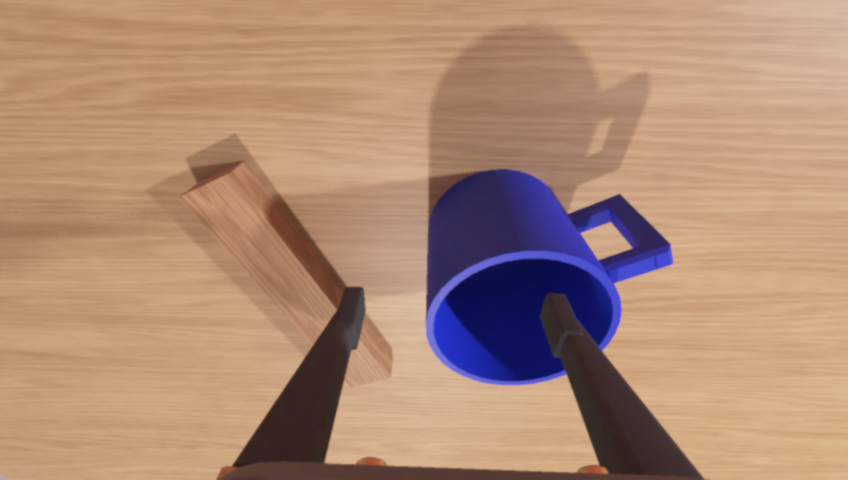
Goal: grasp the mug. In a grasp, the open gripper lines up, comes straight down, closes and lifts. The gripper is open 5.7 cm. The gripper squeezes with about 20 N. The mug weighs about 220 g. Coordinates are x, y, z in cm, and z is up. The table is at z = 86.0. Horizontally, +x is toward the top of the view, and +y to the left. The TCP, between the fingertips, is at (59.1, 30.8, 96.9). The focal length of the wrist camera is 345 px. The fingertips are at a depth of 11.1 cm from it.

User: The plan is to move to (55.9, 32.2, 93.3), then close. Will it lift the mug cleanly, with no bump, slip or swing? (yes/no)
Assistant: yes

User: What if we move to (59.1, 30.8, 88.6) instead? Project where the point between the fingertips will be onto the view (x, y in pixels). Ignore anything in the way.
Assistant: (445, 190)

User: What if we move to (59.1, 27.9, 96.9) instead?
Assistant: (544, 303)

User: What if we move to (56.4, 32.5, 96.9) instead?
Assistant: (403, 356)

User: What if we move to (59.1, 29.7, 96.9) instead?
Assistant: (489, 302)

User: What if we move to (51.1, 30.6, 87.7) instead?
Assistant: (444, 293)

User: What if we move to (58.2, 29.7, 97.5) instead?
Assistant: (488, 335)

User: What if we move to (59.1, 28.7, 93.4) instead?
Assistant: (502, 242)
